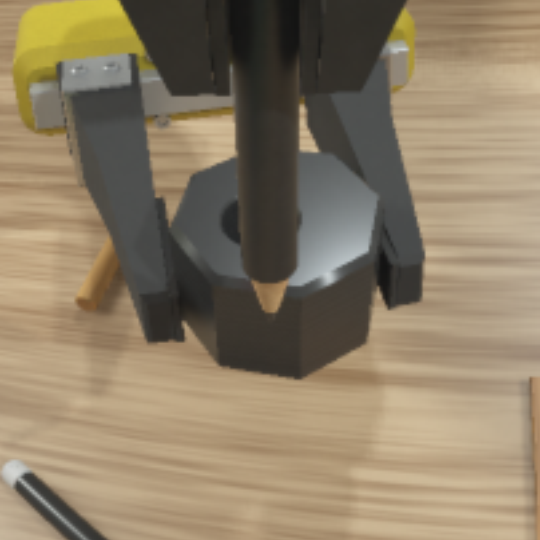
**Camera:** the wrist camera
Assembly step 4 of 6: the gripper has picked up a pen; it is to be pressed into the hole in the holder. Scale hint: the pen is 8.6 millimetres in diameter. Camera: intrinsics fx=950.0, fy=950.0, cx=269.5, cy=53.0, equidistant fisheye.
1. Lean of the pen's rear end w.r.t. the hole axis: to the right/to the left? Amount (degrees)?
0.0°
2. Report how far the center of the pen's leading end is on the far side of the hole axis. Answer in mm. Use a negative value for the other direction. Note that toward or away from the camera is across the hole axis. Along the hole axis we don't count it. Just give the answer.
-23.9
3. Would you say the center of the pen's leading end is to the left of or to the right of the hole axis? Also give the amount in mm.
1.3 mm right
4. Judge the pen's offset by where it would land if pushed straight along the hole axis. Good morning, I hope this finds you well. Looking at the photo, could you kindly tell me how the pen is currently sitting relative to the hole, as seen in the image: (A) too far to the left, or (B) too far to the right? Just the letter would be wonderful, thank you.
B
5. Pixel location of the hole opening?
(260, 218)
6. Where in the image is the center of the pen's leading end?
(270, 320)
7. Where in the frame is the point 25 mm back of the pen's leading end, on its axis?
(268, 211)
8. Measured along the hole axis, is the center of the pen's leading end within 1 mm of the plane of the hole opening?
Yes
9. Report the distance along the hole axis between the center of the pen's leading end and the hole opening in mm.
0.2 mm
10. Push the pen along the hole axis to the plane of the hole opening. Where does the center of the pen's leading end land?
(270, 321)
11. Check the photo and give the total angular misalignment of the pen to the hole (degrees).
0.1
